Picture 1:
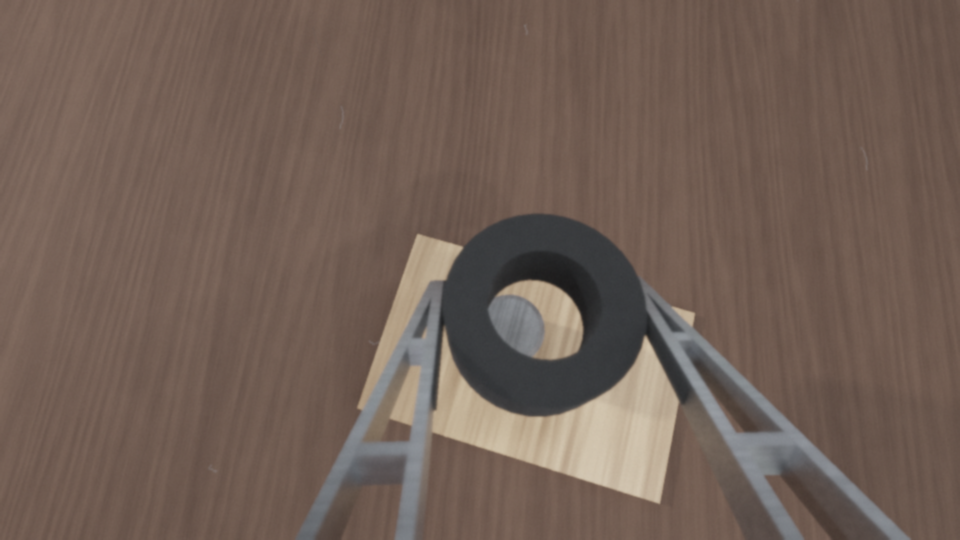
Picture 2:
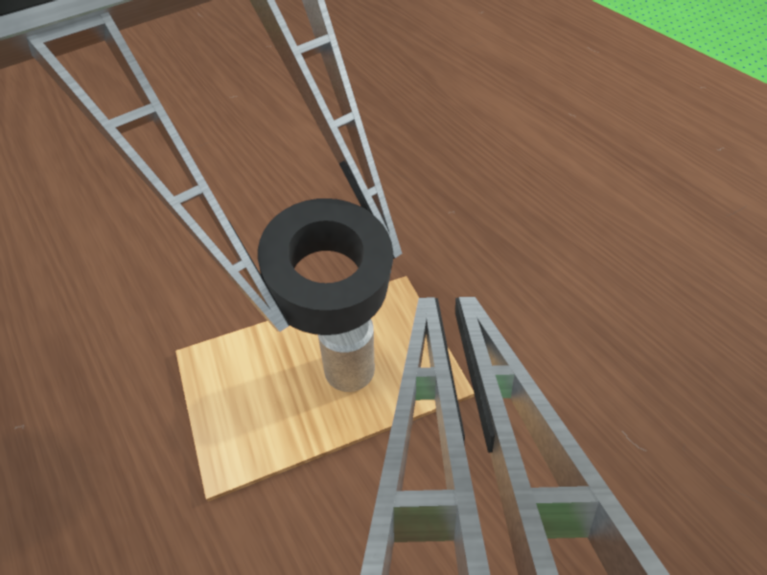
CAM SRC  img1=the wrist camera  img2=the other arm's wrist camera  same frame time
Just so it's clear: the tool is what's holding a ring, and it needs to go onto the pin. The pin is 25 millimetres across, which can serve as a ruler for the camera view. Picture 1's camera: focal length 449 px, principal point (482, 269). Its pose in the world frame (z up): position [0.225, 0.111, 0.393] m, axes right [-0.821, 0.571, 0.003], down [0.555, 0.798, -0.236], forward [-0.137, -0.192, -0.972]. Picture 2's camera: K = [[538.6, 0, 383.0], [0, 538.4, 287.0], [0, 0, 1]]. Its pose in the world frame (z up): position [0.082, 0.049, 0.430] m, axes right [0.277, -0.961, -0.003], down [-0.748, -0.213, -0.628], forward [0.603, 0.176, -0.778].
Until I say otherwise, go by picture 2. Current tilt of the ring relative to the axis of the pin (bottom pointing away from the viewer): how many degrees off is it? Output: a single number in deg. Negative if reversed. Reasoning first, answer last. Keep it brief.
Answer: Bottom at (326, 279)
20 mm back along its center line: (326, 250)
If it were straight, that would be at (321, 244)
The difference has a component of 6.2 px toward the viewer
At about 2.01 px/mm, that's 6.2 / 2.01 = 3.1 mm
Its back end leans asin(3.1 / 20) = 9° that way, so its bottom points away from the viewer
=> 9
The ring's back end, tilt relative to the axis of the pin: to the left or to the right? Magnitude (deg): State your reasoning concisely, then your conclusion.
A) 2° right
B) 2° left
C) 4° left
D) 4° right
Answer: Bottom at (326, 279)
20 mm back along its center line: (326, 250)
If it were straight, that would be at (321, 244)
The difference has a component of 3.7 px to the right
At about 2.78 px/mm, that's 3.7 / 2.78 = 1.3 mm
Its back end leans asin(1.3 / 20) = 4° that way, so its bottom points to the left
=> D
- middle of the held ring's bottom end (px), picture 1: (533, 325)
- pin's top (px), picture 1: (510, 328)
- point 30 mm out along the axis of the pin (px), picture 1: (516, 316)
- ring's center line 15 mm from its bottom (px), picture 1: (541, 309)
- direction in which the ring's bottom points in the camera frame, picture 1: [-0.02, 0.39, 0.92]
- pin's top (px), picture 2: (345, 325)
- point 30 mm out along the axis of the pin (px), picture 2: (340, 282)
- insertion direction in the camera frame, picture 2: [0.00, 0.63, 0.78]
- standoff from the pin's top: 32.4 mm
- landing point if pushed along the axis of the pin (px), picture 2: (332, 326)
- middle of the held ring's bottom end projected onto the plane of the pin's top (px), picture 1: (523, 336)
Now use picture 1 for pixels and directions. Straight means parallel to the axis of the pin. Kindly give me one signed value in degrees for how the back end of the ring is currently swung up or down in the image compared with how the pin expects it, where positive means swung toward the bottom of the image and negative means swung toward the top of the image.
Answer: -10°
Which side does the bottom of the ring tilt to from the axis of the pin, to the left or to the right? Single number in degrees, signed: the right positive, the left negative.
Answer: -1
